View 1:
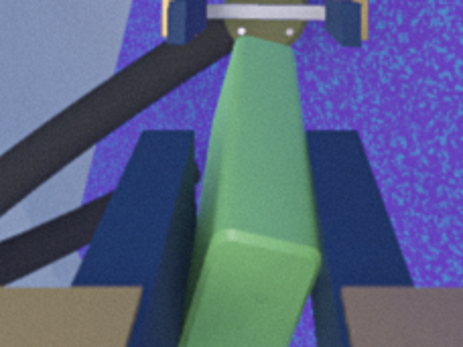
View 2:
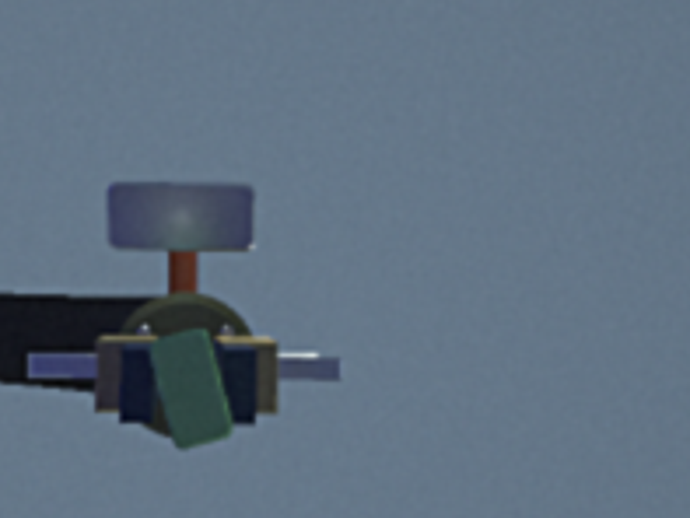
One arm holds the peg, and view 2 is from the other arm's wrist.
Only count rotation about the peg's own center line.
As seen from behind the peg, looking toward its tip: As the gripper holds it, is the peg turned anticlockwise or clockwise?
clockwise
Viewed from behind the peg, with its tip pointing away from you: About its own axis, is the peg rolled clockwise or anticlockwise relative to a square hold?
clockwise
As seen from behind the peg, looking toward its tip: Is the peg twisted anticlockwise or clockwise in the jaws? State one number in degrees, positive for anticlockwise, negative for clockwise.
-16
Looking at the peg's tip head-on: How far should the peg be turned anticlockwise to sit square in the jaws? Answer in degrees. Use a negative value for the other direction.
-16
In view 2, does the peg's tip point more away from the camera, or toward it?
toward
